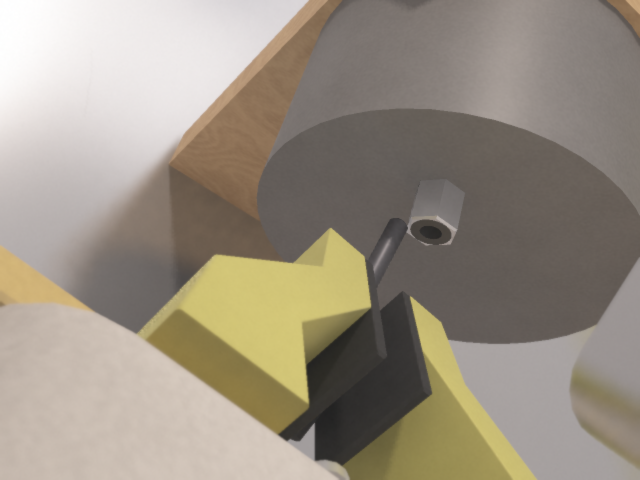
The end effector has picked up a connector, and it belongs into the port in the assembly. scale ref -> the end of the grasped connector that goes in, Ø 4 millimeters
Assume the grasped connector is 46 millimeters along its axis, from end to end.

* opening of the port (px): [430, 232]
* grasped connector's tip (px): [399, 222]
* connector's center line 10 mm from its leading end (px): [378, 262]
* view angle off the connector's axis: 58°
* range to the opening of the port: 14.2 cm
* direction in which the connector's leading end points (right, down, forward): [0.45, -0.76, 0.46]
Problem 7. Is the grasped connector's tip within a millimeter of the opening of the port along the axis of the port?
yes
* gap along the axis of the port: 0 mm
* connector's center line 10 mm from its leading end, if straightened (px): [388, 264]
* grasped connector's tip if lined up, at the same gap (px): [430, 234]
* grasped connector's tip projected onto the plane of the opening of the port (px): [400, 220]
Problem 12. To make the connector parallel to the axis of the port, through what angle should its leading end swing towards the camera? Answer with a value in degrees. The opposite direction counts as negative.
-2
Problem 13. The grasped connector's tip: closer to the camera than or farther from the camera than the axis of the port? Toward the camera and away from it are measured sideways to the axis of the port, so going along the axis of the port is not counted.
closer
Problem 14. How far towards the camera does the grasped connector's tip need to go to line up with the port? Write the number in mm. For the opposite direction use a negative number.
-1
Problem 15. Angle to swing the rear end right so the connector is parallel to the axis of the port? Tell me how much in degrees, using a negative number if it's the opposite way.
11
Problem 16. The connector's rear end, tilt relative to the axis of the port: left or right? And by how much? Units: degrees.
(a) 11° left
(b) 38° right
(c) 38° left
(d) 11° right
a
